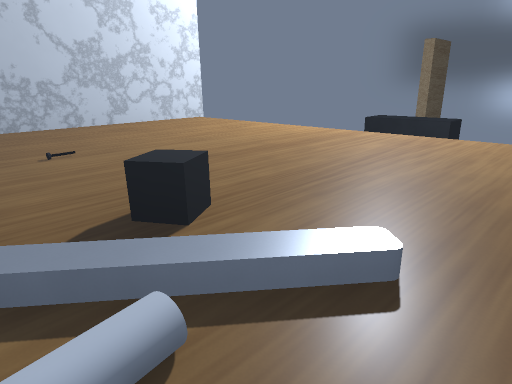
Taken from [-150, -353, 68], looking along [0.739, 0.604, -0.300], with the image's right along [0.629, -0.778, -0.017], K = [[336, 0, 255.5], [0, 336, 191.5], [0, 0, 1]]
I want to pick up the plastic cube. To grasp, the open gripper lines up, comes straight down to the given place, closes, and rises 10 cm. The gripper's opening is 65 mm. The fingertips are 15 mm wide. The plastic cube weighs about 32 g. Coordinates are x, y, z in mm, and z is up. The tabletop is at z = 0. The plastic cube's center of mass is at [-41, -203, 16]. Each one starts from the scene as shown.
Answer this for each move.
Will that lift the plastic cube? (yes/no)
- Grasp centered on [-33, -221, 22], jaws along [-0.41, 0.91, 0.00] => no
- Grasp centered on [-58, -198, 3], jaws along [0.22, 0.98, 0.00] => no
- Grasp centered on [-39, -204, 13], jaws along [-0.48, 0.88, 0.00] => yes
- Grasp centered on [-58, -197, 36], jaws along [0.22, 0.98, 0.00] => no
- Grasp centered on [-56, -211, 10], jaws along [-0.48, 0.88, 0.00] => yes
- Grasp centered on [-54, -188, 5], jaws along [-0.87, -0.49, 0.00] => yes
